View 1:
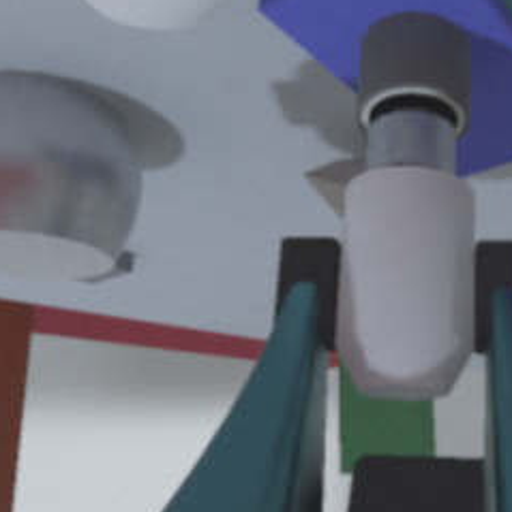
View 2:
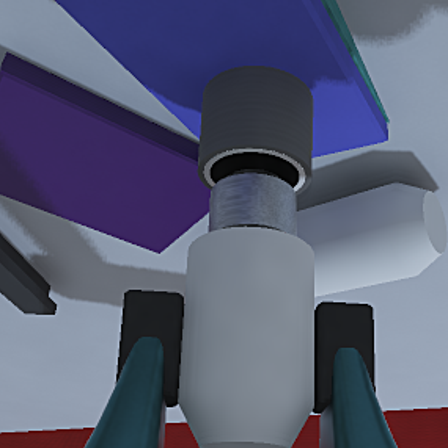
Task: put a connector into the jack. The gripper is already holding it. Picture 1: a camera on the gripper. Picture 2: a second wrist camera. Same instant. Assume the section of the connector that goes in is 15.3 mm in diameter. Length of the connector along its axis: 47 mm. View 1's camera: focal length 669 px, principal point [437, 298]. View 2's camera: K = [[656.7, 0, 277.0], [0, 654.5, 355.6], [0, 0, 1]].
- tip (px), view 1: [413, 124]
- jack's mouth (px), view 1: [413, 120]
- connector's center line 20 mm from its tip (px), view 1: [409, 229]
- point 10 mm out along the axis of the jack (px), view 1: [412, 169]
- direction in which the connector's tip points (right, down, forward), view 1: [0.02, -0.96, 0.29]
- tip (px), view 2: [253, 185]
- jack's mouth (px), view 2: [254, 176]
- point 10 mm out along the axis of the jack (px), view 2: [252, 227]
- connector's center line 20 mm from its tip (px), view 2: [250, 289]
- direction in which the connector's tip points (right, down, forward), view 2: [0.02, -0.96, 0.29]
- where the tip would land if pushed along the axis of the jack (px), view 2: [254, 178]
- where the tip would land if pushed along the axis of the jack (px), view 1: [413, 117]
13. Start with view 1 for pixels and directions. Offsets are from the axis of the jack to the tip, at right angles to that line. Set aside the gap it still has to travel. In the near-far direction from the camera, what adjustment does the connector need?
Move it farther from the camera.
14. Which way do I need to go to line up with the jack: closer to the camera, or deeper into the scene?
Deeper into the scene.
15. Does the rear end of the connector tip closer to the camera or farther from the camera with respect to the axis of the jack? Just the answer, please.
farther
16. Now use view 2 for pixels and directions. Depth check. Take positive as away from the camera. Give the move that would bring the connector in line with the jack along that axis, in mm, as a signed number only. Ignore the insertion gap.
-0.9
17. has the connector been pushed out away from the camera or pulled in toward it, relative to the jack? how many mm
pushed out away from the camera, 0.9 mm
